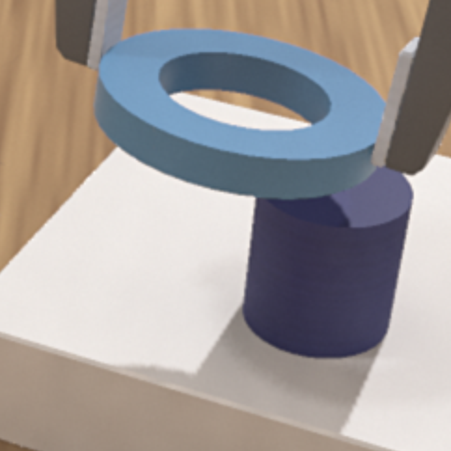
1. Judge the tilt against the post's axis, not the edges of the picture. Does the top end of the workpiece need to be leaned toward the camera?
Yes

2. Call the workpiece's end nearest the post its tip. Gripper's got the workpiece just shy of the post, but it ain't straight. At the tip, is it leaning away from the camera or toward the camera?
Toward

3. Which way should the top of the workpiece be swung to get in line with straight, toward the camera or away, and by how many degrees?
Toward the camera, 3.5°

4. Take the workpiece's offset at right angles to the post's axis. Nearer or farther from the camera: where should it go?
farther

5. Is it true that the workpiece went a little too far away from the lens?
No

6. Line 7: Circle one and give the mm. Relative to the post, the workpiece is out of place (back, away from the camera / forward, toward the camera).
Forward, toward the camera, 6.4 mm

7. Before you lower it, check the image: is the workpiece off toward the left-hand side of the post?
Yes

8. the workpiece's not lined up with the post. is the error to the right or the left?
to the left

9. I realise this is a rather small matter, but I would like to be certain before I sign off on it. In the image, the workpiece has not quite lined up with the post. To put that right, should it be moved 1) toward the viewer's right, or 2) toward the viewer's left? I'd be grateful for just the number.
1

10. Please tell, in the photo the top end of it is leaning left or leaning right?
right
